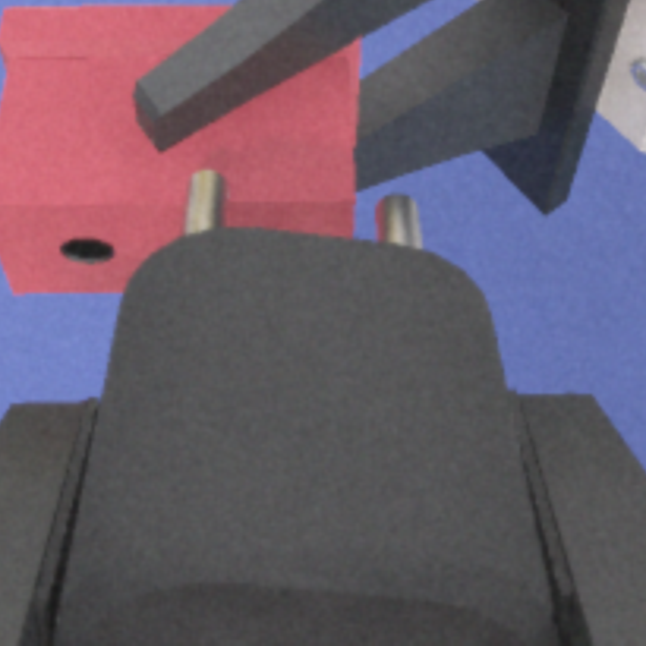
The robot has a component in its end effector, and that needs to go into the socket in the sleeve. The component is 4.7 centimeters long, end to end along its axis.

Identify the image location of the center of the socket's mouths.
(175, 249)
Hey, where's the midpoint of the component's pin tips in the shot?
(302, 196)
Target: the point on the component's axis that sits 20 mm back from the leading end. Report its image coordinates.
(303, 353)
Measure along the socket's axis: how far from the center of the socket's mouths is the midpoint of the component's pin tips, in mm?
1 mm
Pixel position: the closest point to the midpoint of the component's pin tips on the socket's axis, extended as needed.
(174, 261)
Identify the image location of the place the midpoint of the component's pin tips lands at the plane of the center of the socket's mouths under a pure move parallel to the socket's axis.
(302, 184)
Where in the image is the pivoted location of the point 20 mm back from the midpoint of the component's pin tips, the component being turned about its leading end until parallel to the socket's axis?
(304, 401)
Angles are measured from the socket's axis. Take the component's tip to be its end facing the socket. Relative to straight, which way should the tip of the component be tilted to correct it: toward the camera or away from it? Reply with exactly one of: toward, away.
toward
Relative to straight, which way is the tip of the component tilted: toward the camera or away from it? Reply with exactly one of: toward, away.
away
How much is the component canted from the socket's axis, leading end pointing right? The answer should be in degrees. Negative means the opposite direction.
+2
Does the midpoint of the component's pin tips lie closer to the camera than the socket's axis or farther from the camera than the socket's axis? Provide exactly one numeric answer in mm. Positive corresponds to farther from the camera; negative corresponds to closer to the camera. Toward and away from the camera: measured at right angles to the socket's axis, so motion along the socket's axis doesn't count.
-14
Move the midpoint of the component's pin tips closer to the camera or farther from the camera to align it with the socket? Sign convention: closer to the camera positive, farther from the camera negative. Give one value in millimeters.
-14
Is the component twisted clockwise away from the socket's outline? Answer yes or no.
Yes
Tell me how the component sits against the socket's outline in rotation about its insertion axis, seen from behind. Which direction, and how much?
Clockwise, 9 degrees
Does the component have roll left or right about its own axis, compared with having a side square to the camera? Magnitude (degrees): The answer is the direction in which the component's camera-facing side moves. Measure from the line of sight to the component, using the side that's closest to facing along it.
9° right
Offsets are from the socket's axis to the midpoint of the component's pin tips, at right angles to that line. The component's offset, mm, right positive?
13 mm
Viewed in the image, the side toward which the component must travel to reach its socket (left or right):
Left
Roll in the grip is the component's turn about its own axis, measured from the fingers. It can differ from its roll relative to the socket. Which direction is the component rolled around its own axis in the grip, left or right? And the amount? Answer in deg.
9° right
